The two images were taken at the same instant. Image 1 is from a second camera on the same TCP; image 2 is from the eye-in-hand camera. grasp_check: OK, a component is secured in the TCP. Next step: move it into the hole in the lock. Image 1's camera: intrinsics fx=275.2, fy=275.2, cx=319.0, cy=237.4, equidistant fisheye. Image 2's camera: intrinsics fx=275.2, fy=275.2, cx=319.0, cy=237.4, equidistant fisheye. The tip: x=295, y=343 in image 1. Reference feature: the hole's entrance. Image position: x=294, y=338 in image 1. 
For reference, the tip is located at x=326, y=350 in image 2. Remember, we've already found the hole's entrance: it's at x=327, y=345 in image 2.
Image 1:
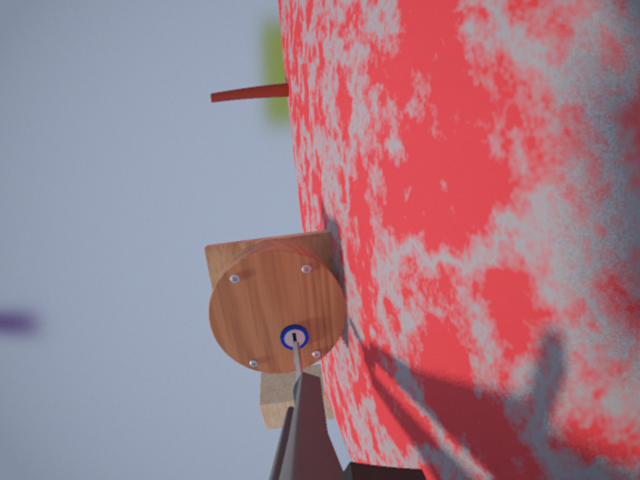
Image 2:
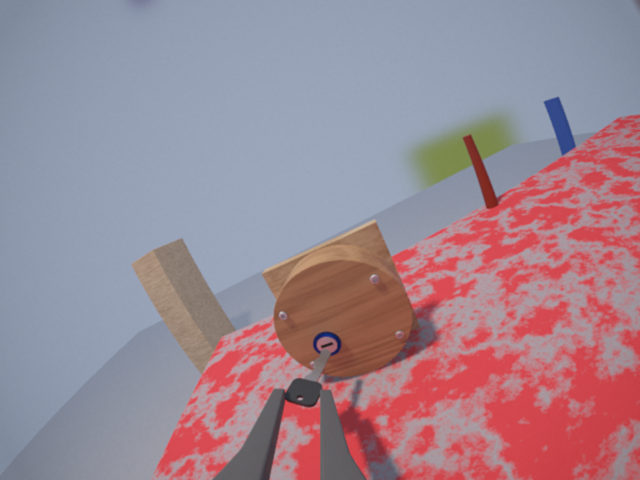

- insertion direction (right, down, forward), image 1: [-0.19, -0.18, 0.96]
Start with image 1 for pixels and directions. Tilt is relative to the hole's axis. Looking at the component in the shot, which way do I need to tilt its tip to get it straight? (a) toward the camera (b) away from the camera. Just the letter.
b
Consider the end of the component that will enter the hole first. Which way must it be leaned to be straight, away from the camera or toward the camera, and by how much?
Away from the camera, 12°
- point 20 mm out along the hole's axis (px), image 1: x=298, y=353
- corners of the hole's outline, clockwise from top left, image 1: x=291, y=333, x=295, y=332, x=297, y=343, x=293, y=344
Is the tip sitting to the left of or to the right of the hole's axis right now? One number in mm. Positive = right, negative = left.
0
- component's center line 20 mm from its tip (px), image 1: x=298, y=364
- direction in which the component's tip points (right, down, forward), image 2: [0.32, -0.28, 0.91]
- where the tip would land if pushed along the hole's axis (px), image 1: x=294, y=338
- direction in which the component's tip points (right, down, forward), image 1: [-0.15, -0.40, 0.91]
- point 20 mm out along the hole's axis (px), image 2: x=324, y=362
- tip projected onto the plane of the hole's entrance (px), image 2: x=326, y=344
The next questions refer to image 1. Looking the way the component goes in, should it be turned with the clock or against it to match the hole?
Against it
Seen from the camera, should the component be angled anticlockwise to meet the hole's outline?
Yes
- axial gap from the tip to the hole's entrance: 6 mm
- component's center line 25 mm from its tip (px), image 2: x=313, y=373
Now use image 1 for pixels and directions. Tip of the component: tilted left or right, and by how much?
Right by 4°
